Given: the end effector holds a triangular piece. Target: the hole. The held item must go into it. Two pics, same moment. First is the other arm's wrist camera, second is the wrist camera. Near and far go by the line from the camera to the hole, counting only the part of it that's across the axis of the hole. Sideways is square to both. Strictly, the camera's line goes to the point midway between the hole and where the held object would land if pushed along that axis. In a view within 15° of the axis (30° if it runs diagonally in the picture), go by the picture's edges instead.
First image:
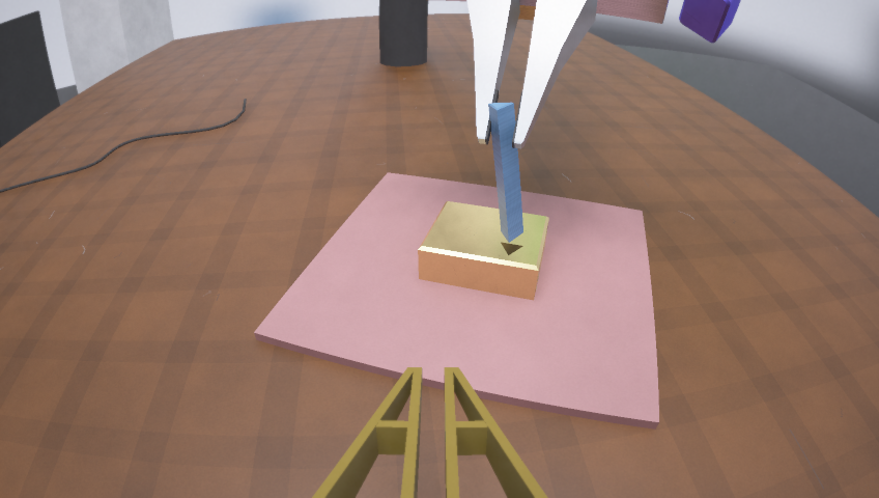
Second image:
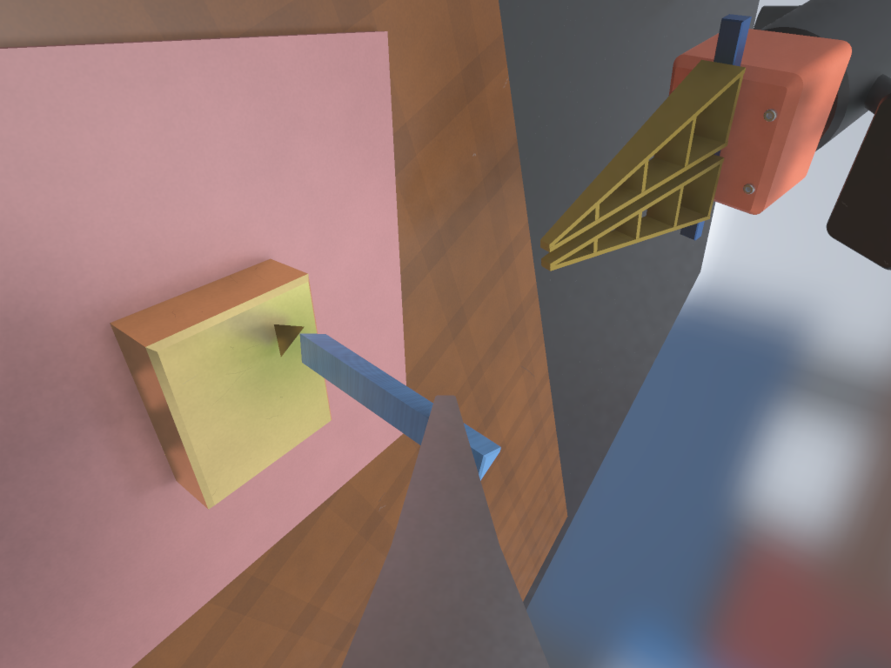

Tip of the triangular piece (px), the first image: (511, 236)
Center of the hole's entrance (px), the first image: (510, 247)
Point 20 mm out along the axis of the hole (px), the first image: (514, 209)
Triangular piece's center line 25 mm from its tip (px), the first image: (507, 184)
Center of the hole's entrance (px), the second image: (286, 336)
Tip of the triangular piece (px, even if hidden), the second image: (308, 342)
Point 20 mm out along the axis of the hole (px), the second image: (336, 361)
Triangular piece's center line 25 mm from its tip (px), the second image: (375, 387)
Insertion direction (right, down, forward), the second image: [-0.80, -0.32, 0.50]
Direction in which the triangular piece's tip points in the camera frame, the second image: [-0.79, -0.45, 0.42]
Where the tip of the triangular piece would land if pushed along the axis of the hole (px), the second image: (291, 334)
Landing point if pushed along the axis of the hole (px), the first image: (509, 249)
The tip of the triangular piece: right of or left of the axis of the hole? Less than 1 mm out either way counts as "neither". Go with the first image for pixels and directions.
neither
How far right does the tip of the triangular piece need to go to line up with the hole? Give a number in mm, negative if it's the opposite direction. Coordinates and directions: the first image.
+0.3
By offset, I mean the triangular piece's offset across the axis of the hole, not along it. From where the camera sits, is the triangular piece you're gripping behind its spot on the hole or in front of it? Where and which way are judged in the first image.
In front
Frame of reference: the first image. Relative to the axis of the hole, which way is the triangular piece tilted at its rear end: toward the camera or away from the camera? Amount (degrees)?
Away, 1 deg
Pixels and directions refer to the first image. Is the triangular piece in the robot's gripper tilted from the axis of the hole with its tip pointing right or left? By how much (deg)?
Right, 9 deg
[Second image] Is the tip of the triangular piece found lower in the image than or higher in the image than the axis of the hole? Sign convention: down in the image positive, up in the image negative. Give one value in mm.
-1.1
